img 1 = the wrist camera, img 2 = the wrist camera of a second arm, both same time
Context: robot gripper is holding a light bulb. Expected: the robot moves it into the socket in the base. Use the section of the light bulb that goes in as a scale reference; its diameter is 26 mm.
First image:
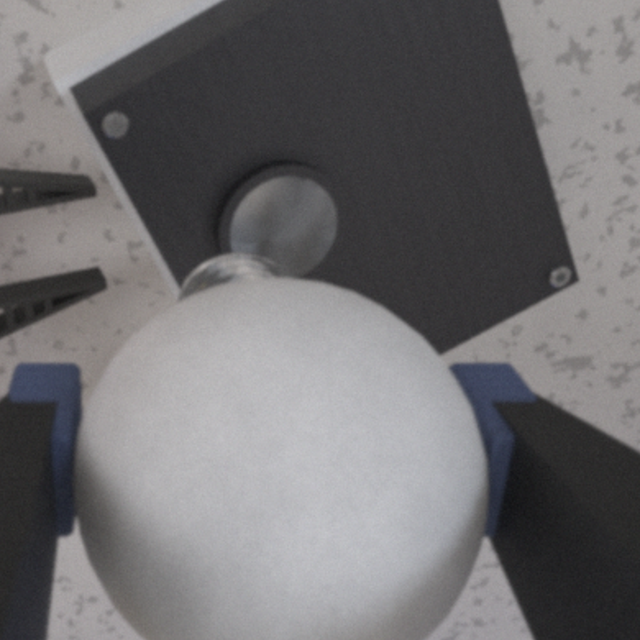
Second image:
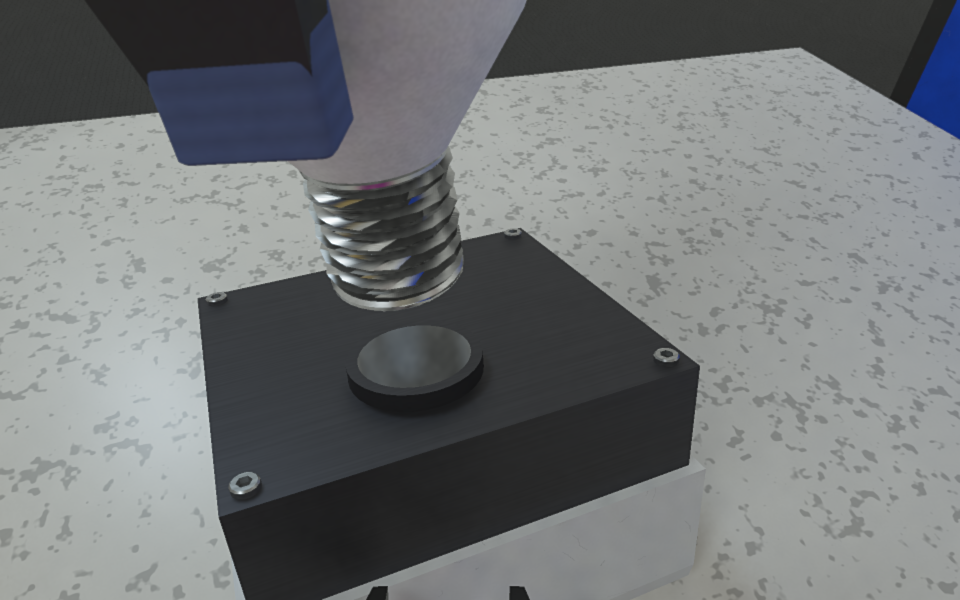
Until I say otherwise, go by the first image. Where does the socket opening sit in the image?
(284, 230)

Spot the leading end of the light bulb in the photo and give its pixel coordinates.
(236, 306)

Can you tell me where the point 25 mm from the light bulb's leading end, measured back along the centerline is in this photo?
(248, 363)

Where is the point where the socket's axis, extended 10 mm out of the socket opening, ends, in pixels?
(297, 245)

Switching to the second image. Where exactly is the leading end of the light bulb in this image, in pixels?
(398, 271)

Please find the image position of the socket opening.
(414, 354)

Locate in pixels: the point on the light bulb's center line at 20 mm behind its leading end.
(379, 177)

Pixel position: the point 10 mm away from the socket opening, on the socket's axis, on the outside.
(409, 318)

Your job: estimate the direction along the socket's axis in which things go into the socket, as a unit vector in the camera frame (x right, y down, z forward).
[0.06, 0.88, 0.47]

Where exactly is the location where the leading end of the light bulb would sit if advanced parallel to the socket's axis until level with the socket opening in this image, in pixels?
(415, 407)

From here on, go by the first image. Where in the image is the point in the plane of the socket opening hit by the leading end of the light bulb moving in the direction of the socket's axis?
(200, 250)

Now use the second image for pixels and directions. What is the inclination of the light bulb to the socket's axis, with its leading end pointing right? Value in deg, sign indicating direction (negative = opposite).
3

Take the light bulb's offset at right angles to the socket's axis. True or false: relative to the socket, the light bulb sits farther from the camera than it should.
False

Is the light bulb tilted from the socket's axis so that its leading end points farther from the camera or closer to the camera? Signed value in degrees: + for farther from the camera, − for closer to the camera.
10

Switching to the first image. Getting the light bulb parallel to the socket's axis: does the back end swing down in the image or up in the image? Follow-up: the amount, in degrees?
1 degree down

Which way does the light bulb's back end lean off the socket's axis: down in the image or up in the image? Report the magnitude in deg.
1 degree up

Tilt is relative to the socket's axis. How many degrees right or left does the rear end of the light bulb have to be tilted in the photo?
10° right.

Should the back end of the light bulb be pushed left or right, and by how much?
Right, 10°
